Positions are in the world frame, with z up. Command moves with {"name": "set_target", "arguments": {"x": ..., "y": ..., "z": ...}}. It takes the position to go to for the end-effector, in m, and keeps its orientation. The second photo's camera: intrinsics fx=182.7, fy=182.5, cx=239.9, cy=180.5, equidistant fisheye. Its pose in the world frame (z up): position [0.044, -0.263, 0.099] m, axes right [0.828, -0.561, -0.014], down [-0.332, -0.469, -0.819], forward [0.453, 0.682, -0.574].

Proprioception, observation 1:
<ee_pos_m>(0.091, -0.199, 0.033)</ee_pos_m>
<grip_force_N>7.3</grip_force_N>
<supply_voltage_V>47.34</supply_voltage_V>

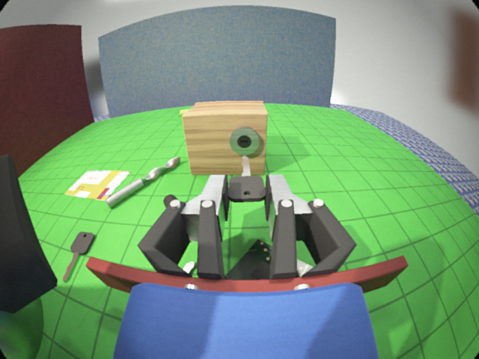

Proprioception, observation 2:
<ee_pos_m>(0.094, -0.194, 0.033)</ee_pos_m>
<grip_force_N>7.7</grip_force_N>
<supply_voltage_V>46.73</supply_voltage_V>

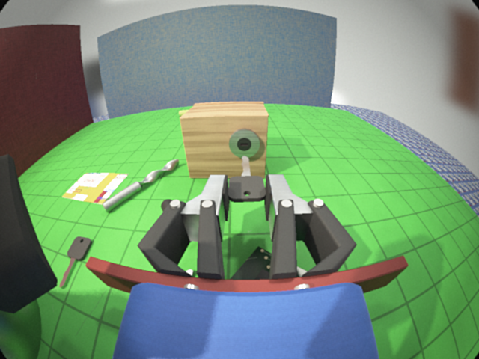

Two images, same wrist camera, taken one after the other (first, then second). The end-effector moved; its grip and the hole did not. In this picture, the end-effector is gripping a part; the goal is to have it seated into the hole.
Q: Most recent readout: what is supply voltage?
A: 46.73 V

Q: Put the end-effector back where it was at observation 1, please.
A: {"name": "set_target", "arguments": {"x": 0.091, "y": -0.199, "z": 0.033}}
